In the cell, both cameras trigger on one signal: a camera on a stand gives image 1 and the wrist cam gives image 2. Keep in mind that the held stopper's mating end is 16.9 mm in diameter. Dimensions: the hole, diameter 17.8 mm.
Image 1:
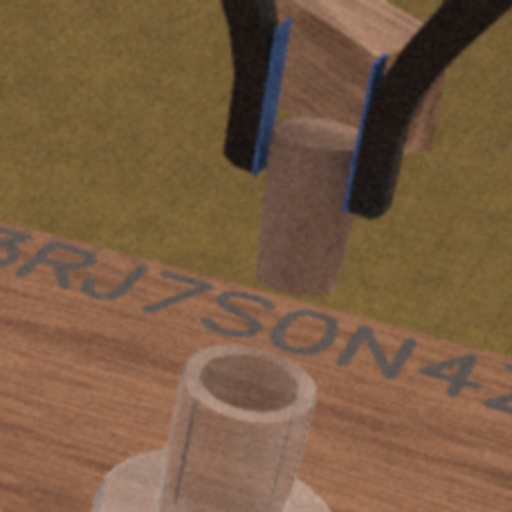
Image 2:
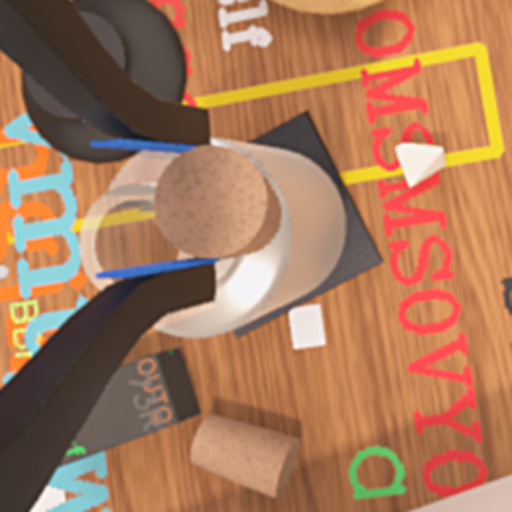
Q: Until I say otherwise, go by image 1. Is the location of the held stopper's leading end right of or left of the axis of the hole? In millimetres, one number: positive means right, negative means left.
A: 3.7
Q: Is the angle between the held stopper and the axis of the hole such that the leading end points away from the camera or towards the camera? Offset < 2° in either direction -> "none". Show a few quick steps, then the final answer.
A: If it were straight, the held stopper would be seen about 61° from end-on
It's seen about 69° from end-on
Its rear end leans 69 - 61 = 8° away from the camera, so its leading end points towards the camera
So: Towards
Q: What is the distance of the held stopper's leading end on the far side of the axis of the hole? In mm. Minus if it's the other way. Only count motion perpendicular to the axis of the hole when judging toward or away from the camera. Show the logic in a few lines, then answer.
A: Image 1: leading end at [295, 279], hole at [249, 382]
Image 2: leading end at [241, 214], hole at [136, 244]
Let g be the gap along the axis, d the offset away from image 1's camera, and s the offset to the right in image 1
s ≈ 3.7 mm
In image 1 it looks 20.4 mm out along the axis: 0.84 g + 0.54 d = 20.4
In image 2 it looks -19.3 mm out along the axis: 0.39 g - 0.89 d - 0.24 s = -19.3
Solving: g = 8.6 mm, d = 24.4 mm
So: 24.4
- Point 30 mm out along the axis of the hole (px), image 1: [283, 234]
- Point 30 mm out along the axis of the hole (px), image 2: [63, 254]
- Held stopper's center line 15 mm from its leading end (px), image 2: [225, 208]
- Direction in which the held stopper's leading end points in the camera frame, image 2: [0.01, 0.12, 0.99]
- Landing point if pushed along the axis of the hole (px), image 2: [254, 213]
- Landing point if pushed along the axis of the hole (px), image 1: [286, 317]
